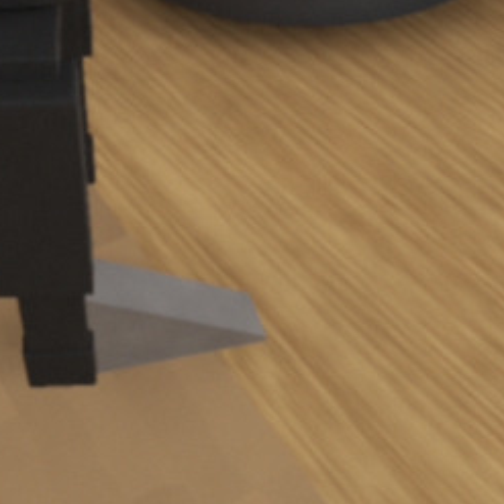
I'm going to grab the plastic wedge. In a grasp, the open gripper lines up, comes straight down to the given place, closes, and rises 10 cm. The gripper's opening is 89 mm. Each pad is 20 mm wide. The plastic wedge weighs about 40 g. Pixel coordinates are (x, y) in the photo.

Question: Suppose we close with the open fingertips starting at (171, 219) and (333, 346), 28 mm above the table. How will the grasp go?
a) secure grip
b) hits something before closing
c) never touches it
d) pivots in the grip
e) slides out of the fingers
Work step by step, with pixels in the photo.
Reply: Way in: clear.
Between the pads: nothing. They close 11 mm short of it.
Answer: c
